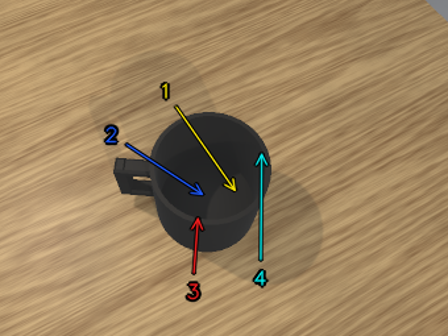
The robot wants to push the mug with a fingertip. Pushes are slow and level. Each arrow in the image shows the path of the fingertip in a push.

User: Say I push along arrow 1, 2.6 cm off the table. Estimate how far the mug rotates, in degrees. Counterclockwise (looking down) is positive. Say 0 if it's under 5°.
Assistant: -46
